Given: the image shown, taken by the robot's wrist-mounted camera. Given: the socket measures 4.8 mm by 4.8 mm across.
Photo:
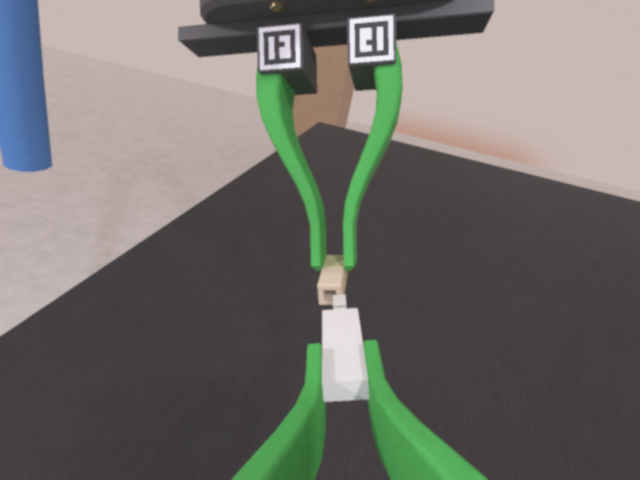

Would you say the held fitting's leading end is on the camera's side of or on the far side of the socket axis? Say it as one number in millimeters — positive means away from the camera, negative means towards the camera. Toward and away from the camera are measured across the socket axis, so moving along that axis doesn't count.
-0.6

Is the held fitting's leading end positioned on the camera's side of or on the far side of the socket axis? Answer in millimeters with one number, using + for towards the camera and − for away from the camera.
0.6
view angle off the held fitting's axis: 28°

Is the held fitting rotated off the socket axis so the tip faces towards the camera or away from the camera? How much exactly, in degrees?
away, 7°

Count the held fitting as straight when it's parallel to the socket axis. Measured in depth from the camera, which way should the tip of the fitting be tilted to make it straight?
Toward the camera

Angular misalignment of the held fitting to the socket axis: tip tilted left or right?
left

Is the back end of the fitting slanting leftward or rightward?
It slants rightward.
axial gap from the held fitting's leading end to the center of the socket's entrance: 2.7 mm
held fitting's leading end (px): (339, 300)
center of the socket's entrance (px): (330, 295)
